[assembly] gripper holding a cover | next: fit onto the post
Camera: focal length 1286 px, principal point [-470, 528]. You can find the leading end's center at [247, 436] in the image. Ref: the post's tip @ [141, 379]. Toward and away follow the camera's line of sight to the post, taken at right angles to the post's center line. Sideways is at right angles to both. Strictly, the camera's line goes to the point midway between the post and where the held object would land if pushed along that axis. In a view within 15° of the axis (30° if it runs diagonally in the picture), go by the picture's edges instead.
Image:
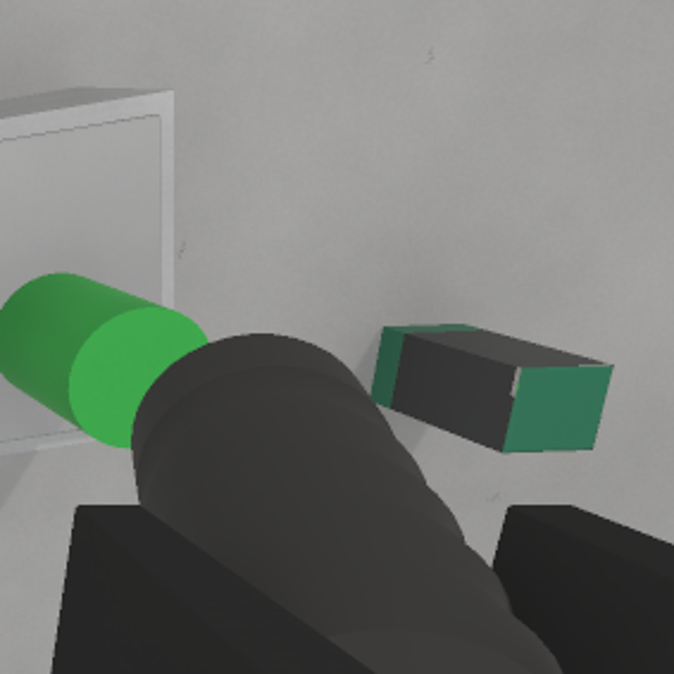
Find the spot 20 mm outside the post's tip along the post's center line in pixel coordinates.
[206, 412]
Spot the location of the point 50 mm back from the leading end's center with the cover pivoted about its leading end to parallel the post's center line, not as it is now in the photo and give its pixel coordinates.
[538, 585]
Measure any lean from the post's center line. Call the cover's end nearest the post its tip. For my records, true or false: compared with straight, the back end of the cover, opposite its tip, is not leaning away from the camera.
True
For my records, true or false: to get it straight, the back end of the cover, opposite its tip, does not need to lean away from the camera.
False
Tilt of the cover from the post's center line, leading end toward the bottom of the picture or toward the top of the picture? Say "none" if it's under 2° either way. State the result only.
Up
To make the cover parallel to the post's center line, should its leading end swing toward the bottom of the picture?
Yes
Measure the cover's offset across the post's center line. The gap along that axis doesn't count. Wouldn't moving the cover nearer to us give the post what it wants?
No
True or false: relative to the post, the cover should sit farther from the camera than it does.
True
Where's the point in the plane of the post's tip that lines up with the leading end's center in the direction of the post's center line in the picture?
[129, 376]
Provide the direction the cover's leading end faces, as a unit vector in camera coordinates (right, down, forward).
[0.35, -0.38, 0.86]
